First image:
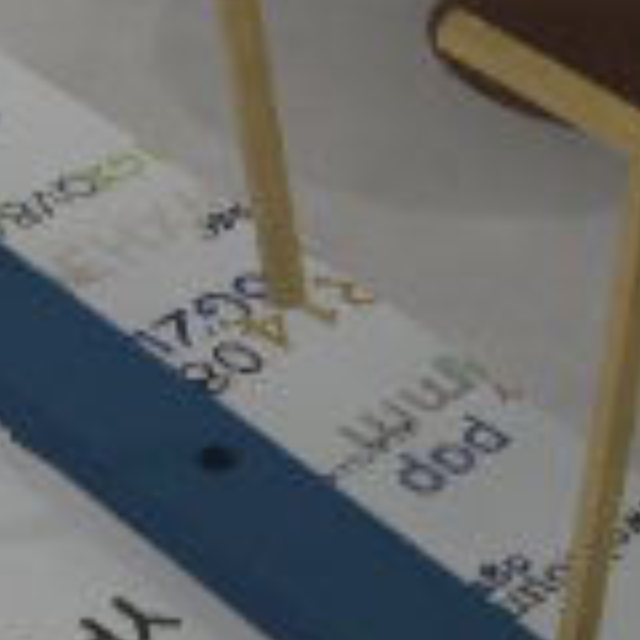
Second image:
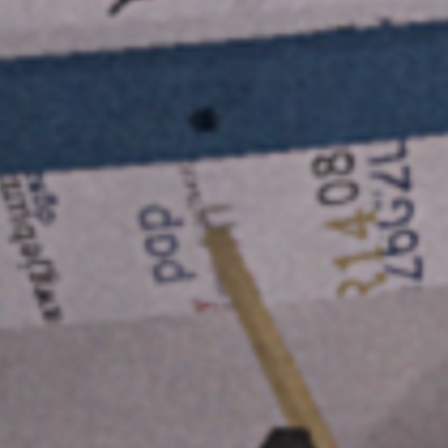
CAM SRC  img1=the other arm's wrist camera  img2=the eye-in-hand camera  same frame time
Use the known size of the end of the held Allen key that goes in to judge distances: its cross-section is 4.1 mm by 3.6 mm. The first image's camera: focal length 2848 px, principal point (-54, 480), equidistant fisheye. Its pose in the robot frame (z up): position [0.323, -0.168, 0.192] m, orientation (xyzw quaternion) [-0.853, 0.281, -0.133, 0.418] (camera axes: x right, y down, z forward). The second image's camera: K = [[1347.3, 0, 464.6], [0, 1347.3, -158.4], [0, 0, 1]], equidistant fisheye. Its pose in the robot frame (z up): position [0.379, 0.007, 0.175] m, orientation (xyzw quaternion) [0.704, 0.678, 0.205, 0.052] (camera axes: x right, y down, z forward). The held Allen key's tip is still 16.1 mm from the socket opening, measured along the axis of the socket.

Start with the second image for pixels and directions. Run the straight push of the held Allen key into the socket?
Not yet. Swing the held Allen key's back end 10 deg to the left and 7 deg further from the camera, pivoting on its tip. Turn it 9 deg anticlockwise, as seen from its back end. Move the held Allen key 8.5 mm nearer to the camera. Then push it straight in.

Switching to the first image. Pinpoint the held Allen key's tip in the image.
(287, 302)

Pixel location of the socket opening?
(217, 458)

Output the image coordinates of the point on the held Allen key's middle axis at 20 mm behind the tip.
(259, 131)

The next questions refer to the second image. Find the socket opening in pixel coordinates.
(204, 120)

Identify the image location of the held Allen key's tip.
(216, 236)

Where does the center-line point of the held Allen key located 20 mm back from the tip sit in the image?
(253, 314)

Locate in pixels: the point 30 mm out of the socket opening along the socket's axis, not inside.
(217, 249)

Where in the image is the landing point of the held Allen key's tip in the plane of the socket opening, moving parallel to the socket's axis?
(209, 169)

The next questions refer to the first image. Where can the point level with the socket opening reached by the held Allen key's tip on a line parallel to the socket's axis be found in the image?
(277, 429)

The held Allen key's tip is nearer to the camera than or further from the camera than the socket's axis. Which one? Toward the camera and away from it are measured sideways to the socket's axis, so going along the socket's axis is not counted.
further

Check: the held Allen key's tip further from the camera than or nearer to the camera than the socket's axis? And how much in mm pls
5.9 mm further
